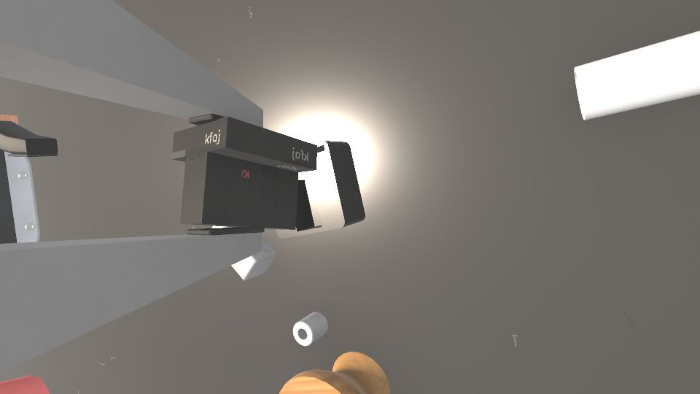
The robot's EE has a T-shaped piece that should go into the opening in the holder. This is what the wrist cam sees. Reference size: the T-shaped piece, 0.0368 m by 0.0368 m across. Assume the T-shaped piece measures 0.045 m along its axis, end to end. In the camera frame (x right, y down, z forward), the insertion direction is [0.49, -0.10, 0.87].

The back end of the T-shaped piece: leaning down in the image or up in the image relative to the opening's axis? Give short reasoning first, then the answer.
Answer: Leading end at (286, 189)
30 mm back along its center line: (230, 179)
If it were straight, that would be at (237, 195)
The difference has a component of 17.0 px up in the image
At about 2.53 px/mm, that's 17.0 / 2.53 = 6.7 mm
Its back end leans asin(6.7 / 30) = 13° that way, so its leading end points down in the image
Final answer: Up
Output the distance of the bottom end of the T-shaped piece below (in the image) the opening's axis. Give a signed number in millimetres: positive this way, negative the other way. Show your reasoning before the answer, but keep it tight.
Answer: Leading end at (286, 189), opening at (301, 192)
Gap along the axis ≈ 12.2 mm
Pushed straight in, it lands at (302, 187)
Its miss has a component of 4.3 px up in the image
Scale that way ≈ 2.04 px/mm
Offset = 4.3 / 2.04 = 2.1 mm
Final answer: -2.1
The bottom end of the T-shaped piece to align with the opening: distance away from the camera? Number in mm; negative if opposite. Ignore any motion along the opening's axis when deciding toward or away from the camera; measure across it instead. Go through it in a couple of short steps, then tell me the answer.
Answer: Leading end at (286, 189), opening at (301, 192)
Gap along the axis ≈ 12.2 mm
Pushed straight in, it lands at (302, 187)
Its miss has a component of 1.8 px towards the camera
Scale that way ≈ 1.64 px/mm
Offset = 1.8 / 1.64 = 1.1 mm
Final answer: +1.1
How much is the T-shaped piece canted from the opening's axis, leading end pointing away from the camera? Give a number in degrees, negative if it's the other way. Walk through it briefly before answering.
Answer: Leading end at (286, 189)
30 mm back along its center line: (230, 179)
If it were straight, that would be at (237, 195)
The difference has a component of 7.0 px away from the camera
At about 1.81 px/mm, that's 7.0 / 1.81 = 3.9 mm
Its back end leans asin(3.9 / 30) = 7° that way, so its leading end points towards the camera
Final answer: -7
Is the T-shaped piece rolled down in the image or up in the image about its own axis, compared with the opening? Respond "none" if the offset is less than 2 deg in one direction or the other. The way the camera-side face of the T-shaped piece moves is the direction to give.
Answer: Down
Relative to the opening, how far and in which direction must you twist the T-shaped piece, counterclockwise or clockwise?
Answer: Twist it 8° counterclockwise.
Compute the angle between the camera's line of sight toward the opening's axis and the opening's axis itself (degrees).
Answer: 37
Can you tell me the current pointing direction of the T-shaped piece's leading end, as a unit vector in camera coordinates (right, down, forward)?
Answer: [0.61, 0.11, 0.78]
